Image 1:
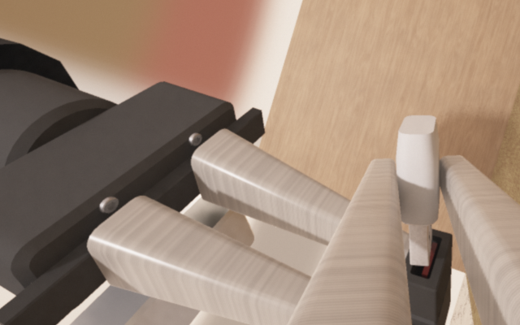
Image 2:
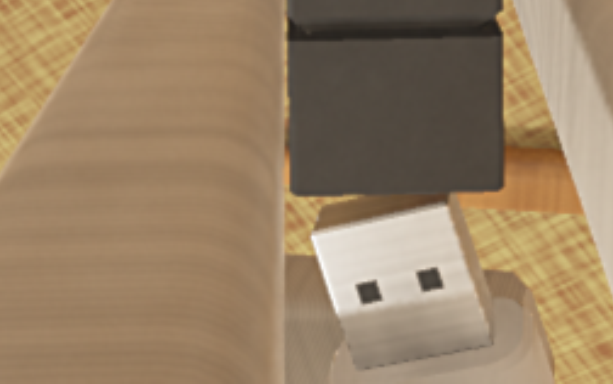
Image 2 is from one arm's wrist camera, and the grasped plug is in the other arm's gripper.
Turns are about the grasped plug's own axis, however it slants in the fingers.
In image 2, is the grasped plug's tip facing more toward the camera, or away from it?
toward
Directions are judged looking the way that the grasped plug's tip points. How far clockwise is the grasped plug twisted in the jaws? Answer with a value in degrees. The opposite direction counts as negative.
+11
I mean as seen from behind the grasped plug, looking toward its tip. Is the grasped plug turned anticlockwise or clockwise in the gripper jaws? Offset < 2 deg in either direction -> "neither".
clockwise
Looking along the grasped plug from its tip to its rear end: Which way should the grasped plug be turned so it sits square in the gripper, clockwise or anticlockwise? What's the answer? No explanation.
clockwise
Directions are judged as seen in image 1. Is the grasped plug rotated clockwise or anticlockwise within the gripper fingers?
clockwise
